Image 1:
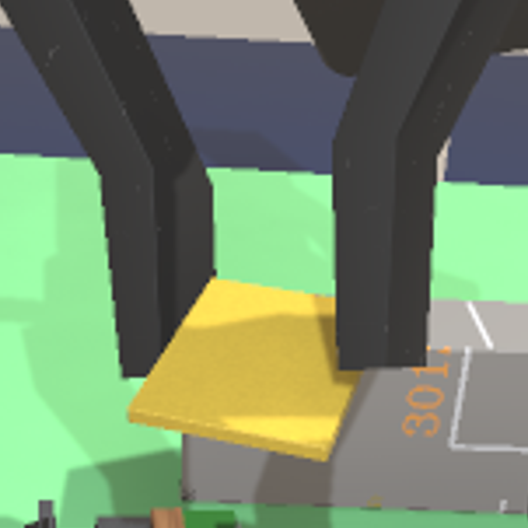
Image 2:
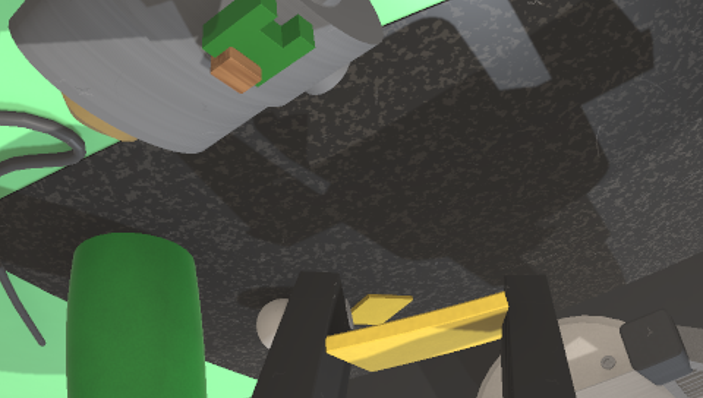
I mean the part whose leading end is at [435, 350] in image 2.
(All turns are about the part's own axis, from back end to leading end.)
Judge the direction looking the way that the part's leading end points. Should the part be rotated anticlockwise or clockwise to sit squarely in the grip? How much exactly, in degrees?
16 deg clockwise
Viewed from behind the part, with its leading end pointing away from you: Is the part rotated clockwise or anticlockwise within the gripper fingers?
anticlockwise
